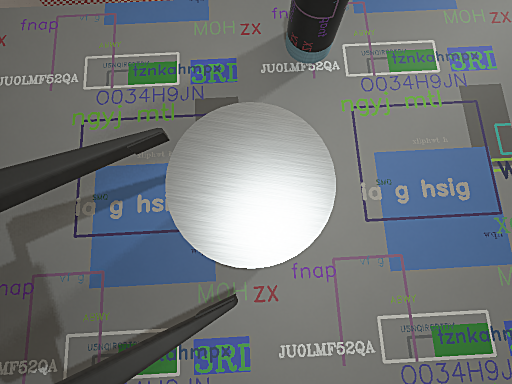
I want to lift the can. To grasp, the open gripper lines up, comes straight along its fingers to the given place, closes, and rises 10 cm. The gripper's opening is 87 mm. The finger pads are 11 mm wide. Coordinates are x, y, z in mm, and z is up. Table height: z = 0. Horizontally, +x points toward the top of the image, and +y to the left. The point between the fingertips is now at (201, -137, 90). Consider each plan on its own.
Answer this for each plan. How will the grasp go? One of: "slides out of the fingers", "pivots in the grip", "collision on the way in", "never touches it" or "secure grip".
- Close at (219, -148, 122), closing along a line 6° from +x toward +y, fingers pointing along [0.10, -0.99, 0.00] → never touches it
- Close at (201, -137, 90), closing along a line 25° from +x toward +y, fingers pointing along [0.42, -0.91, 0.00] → slides out of the fingers
